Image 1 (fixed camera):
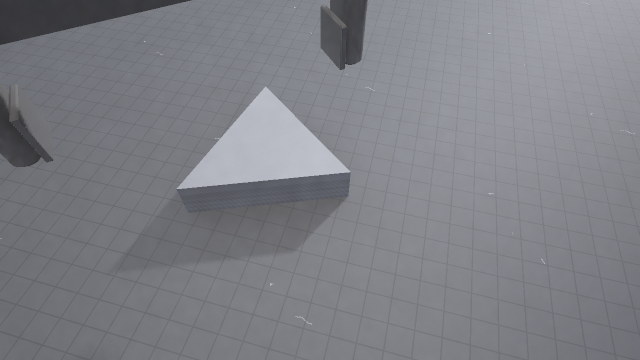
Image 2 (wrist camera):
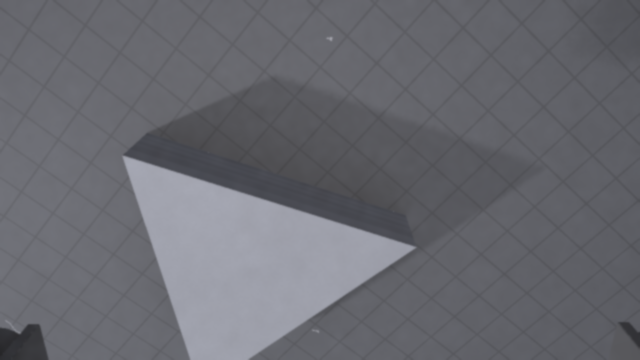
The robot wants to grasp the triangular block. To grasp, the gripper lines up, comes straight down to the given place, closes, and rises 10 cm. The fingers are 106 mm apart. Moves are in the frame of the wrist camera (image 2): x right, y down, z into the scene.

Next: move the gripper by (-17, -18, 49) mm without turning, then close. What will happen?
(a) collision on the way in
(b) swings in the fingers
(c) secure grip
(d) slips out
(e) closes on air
c

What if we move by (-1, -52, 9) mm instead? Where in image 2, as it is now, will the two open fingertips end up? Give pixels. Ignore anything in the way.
(67, 97) and (574, 93)

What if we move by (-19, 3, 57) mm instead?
(84, 305) and (437, 304)

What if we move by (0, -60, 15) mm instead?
(85, 63) and (569, 59)

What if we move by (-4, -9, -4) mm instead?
(19, 319) and (595, 317)

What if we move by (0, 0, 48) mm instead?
(137, 302) and (513, 300)
